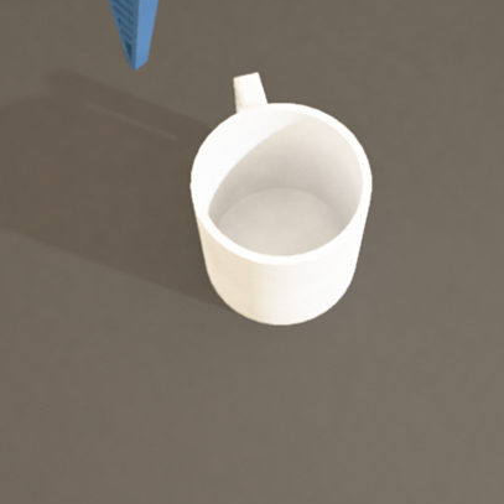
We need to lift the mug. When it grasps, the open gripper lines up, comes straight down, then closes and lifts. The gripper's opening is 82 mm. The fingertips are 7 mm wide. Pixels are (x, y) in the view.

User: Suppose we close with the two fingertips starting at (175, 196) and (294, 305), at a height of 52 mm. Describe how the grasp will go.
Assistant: It slips out as the fingers close.
